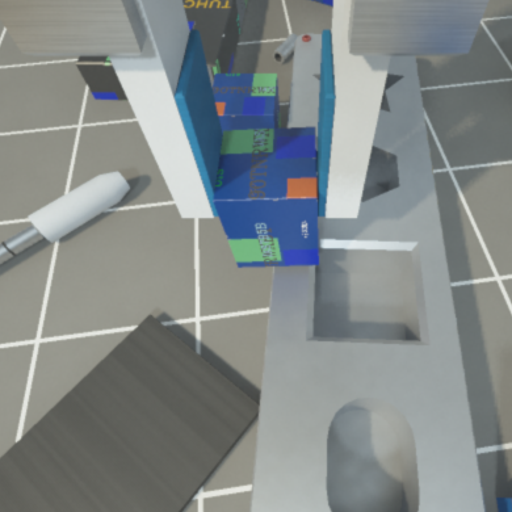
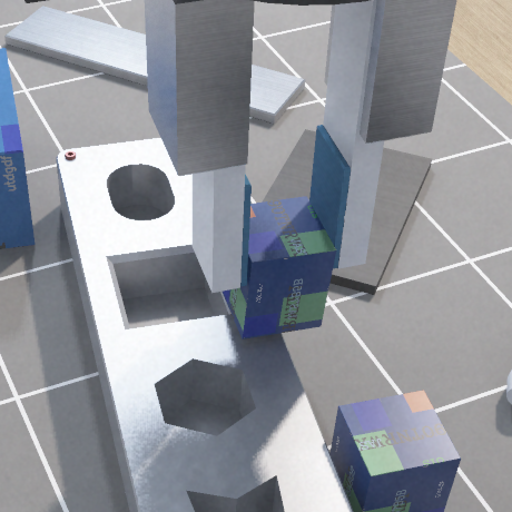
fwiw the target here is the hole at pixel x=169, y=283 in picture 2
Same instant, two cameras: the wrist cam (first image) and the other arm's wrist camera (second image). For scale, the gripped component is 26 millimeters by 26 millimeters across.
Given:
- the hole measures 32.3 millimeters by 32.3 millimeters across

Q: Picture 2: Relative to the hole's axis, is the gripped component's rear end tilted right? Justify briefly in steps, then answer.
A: Bottom at (268, 305)
30 mm back along its center line: (279, 231)
If it were straight, that would be at (275, 231)
The difference has a component of 4.2 px right
At about 3.36 px/mm, that's 4.2 / 3.36 = 1.2 mm
Its rear end leans asin(1.2 / 30) = 2° that way, so its bottom points left
Final answer: yes
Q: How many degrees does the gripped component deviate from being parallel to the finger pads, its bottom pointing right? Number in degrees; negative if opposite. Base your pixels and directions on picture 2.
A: -3
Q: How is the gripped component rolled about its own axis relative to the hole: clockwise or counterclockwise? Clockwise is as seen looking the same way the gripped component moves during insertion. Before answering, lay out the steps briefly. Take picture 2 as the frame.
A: Across its bottom, its midline runs from (230, 311) to (307, 299)
Matched to the hole, that would run from (229, 309) to (307, 300)
So it's rolled about 3° counterclockwise
Final answer: counterclockwise
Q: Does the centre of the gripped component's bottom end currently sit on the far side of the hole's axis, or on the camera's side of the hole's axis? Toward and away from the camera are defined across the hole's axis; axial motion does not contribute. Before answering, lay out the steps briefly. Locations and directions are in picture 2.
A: Picture 2: bottom at (268, 305), hole at (169, 283)
Picture 1: bottom at (279, 234), hole at (365, 288)
Let g be the gap along the axis, d the offset away from picture 2's camera, and s the offset to the right in picture 2
s ≈ 32.5 mm
In picture 2 it looks -6.9 mm out along the axis: 0.74 g + 0.67 d - 0.04 s = -6.9
In picture 1 it looks 9.7 mm out along the axis: 0.48 g - 0.88 d - 0.01 s = 9.7
Solving: g = 1.8 mm, d = -10.4 mm
Final answer: camera's side
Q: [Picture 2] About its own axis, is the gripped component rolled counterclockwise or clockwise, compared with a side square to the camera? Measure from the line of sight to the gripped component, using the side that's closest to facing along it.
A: counterclockwise
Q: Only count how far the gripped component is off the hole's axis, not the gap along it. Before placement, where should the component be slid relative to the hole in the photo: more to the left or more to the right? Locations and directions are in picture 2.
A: It should be slid more to the left.
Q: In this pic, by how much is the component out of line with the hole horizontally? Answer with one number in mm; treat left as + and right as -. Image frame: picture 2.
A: -32.5 mm
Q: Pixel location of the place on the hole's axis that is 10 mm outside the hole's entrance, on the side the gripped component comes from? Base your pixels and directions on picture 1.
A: (370, 272)
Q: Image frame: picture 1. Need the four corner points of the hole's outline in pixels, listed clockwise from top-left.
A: (316, 244), (412, 247), (422, 338), (312, 334)
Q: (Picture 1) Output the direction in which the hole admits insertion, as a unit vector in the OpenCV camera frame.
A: [0.02, 0.46, 0.89]
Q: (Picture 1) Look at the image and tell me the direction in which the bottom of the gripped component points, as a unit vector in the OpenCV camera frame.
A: [0.05, 0.48, 0.88]
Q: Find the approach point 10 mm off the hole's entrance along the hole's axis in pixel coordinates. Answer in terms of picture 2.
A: (169, 260)
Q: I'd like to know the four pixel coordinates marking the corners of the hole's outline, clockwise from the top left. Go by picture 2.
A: (112, 259), (206, 246), (229, 309), (129, 324)
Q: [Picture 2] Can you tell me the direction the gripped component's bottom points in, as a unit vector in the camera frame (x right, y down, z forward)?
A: [-0.04, 0.66, 0.75]
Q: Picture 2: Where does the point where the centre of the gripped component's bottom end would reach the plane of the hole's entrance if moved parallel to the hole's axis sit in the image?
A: (268, 309)
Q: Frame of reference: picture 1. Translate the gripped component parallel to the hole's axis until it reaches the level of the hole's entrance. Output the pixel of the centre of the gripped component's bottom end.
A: (279, 237)
